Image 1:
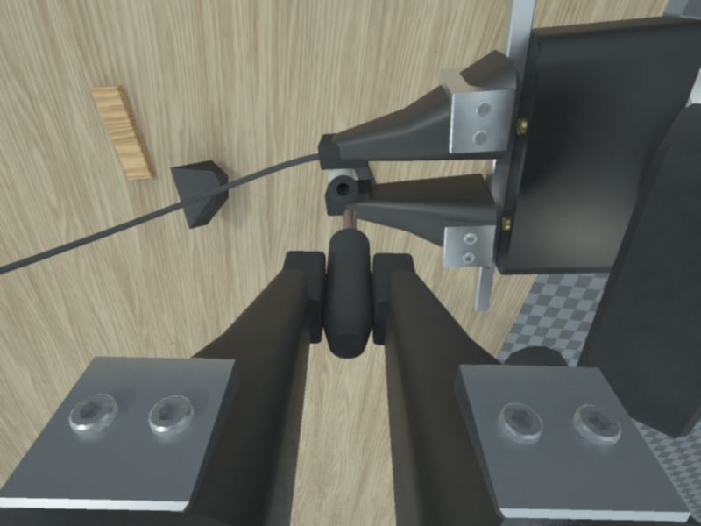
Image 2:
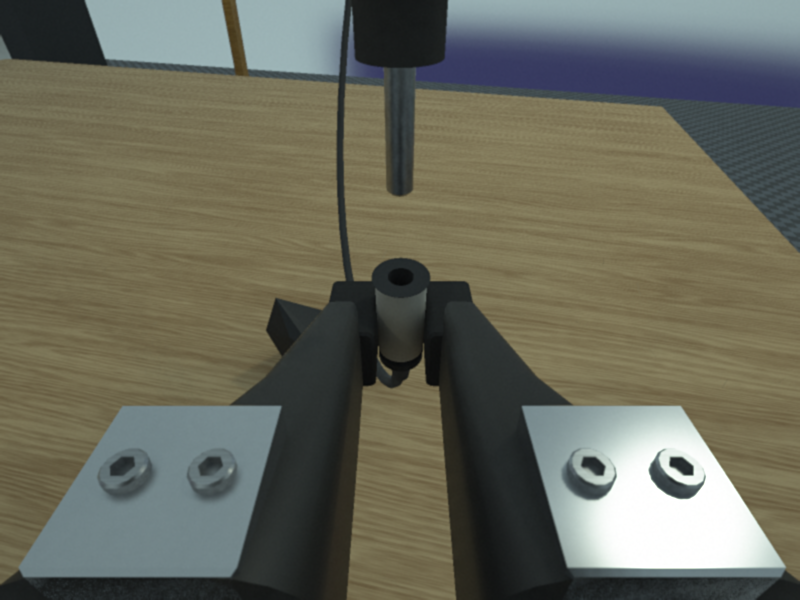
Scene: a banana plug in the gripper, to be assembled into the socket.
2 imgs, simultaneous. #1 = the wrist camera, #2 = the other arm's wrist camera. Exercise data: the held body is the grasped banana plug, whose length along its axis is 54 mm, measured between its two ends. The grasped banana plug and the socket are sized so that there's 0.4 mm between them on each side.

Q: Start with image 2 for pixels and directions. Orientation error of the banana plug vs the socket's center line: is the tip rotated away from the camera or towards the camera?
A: Towards
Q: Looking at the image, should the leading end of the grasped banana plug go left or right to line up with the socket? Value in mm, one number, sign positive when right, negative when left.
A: 0
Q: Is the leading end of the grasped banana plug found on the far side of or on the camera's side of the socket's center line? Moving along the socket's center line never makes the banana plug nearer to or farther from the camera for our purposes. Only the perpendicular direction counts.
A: Camera's side
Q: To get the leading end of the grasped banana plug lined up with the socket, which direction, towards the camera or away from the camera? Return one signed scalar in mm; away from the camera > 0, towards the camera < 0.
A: 1
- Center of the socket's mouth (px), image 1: (343, 189)
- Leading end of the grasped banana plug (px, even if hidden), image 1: (350, 214)
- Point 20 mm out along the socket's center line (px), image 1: (347, 216)
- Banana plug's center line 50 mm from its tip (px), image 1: (347, 331)
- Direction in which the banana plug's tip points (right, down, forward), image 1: [0.01, -0.58, 0.82]
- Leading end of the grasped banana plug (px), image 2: (399, 192)
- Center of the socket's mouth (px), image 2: (400, 276)
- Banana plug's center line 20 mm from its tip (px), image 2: (399, 38)
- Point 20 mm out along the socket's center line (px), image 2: (401, 176)
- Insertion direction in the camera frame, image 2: [0.00, 0.70, 0.71]
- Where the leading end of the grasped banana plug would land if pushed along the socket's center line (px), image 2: (399, 280)
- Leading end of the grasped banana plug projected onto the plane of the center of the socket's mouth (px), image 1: (346, 189)
